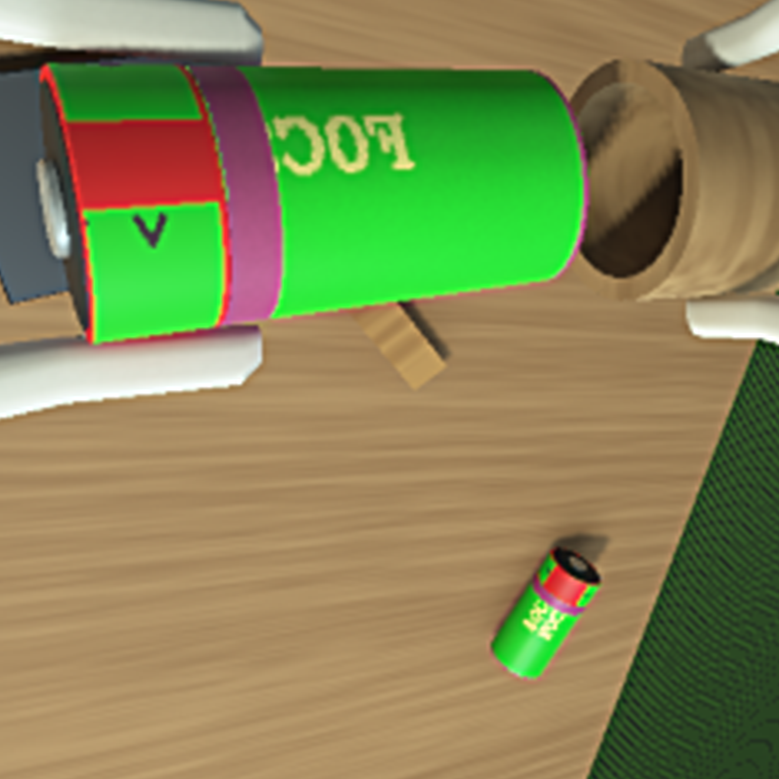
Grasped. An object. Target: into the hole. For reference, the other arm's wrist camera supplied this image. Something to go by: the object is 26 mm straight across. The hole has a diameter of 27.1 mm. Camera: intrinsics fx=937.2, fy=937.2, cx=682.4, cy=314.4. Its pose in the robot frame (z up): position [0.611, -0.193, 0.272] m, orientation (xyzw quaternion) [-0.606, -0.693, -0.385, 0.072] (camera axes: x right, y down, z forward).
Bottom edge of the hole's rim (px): (614, 277)
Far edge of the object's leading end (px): (488, 174)
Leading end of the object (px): (535, 177)
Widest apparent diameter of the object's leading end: 210 px
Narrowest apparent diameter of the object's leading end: 101 px
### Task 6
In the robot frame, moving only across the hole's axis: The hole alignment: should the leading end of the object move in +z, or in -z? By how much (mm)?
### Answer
-z, 3.4 mm
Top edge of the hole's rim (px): (621, 82)
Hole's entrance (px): (618, 181)
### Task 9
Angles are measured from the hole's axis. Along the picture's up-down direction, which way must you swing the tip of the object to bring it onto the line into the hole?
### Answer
Downward
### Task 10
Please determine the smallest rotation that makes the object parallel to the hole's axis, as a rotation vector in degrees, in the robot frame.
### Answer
[-2, 0, -6]
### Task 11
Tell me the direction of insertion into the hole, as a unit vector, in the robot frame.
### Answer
[0.00, 1.00, -0.07]
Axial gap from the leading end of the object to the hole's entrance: 16.0 mm
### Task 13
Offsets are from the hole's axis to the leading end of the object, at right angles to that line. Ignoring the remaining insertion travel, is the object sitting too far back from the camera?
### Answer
No.
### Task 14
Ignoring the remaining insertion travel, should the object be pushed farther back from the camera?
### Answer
Yes.
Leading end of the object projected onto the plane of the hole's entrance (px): (634, 181)
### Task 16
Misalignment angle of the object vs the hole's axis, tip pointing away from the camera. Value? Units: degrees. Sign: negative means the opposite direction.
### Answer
-4
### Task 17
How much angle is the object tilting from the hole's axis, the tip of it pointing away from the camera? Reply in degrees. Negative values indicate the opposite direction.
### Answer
-4
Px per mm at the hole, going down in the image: 7.2
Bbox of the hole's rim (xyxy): [562, 83, 683, 278]
